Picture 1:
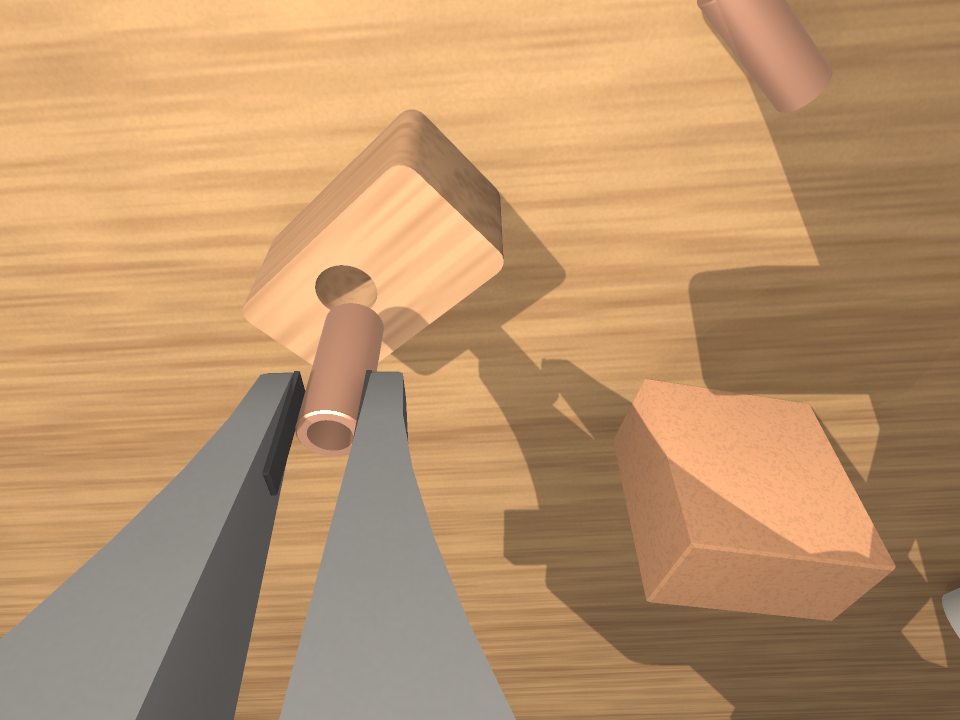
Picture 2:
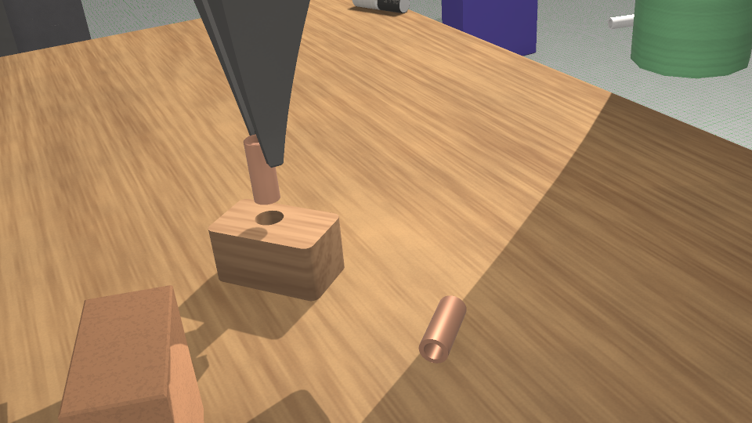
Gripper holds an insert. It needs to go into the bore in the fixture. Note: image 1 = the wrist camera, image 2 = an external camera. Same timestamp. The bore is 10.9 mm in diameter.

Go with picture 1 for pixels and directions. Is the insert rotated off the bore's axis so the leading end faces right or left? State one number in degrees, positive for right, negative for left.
0
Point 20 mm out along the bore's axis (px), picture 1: (326, 367)
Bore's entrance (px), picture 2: (269, 217)
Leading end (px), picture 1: (354, 326)
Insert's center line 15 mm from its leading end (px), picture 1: (340, 390)
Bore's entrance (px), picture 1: (346, 291)
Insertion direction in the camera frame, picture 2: [0.07, 0.87, 0.50]
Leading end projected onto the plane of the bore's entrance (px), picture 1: (362, 291)
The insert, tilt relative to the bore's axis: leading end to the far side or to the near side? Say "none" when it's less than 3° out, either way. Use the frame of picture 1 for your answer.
none
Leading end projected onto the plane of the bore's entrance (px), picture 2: (271, 221)
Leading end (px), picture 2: (267, 198)
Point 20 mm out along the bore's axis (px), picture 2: (261, 170)
